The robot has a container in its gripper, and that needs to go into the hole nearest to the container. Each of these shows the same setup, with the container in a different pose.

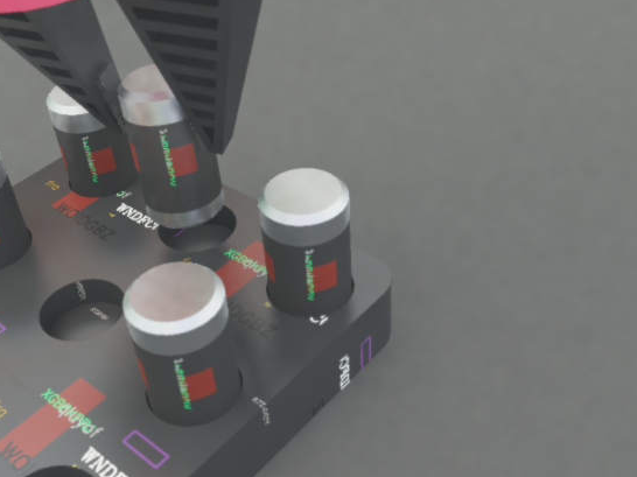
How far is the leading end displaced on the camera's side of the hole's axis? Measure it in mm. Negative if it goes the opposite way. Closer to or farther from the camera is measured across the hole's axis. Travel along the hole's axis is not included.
4.4
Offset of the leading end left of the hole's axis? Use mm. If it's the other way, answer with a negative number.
2.4
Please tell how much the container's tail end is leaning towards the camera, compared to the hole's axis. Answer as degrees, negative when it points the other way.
-6
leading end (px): (186, 210)
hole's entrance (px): (197, 225)
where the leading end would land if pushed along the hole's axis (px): (191, 234)

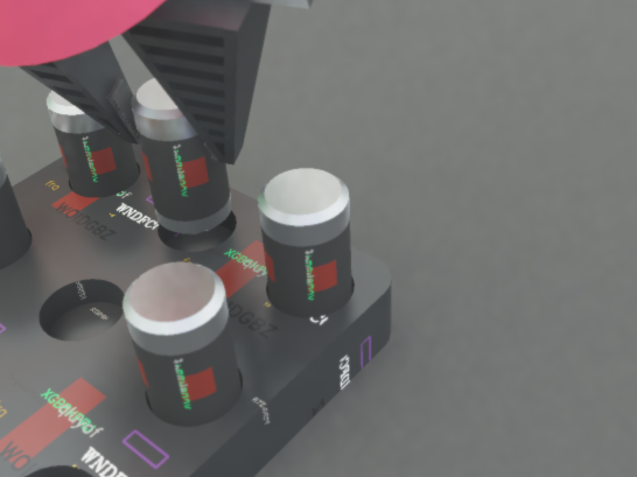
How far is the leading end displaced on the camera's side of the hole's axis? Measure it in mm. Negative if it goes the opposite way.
0.0
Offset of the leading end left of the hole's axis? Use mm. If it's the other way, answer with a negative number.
0.0
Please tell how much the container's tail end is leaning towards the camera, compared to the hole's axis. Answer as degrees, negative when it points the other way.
0
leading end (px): (194, 213)
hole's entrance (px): (197, 225)
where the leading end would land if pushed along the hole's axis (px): (197, 225)

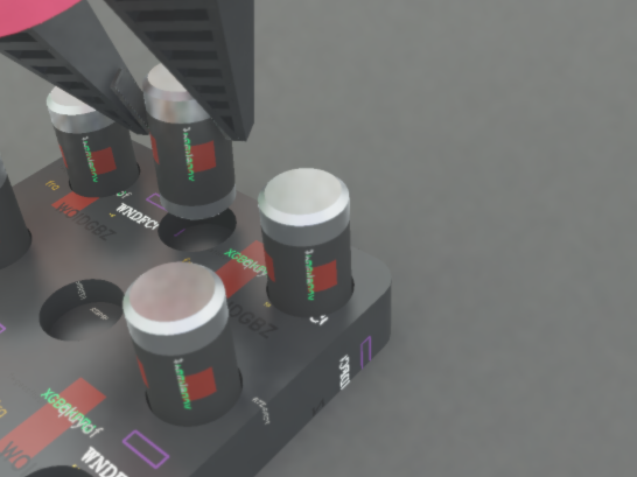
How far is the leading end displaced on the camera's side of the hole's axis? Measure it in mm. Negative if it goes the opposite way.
-2.5
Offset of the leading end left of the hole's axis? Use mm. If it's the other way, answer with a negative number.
-2.1
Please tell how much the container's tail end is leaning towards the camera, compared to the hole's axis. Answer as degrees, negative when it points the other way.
0
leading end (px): (198, 200)
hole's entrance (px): (197, 225)
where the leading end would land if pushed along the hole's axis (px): (202, 219)

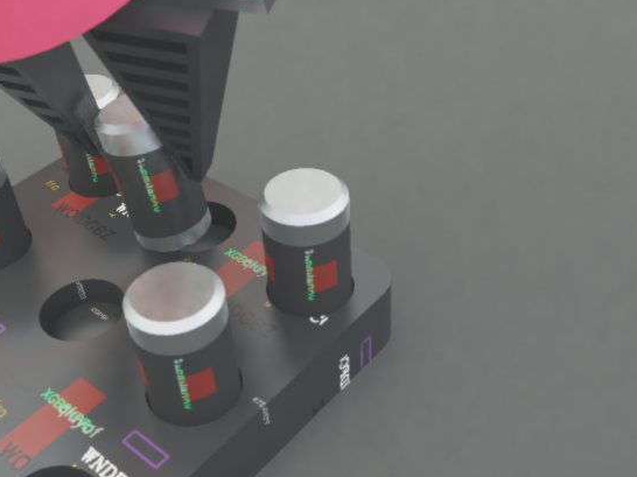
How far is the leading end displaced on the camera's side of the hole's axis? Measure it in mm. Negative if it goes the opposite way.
4.8
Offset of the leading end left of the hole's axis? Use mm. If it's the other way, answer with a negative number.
7.4
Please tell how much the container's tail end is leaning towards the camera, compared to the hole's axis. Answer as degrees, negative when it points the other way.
-5
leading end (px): (175, 231)
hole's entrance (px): (197, 225)
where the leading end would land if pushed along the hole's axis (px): (177, 238)
